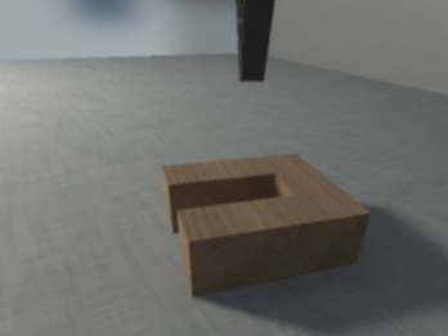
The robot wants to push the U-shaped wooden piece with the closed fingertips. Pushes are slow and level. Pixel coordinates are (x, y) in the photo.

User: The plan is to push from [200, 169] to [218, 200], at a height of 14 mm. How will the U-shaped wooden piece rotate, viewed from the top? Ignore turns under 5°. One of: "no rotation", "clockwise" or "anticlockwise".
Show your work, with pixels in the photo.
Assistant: In the photo, it goes mostly down.
The center of mass is at [261, 211]. Projected to the push's height, it's at [260, 216].
The push's line passes left of the center of mass.
Pushing down, left of the center of mass, turns it counterclockwise.
Answer: anticlockwise
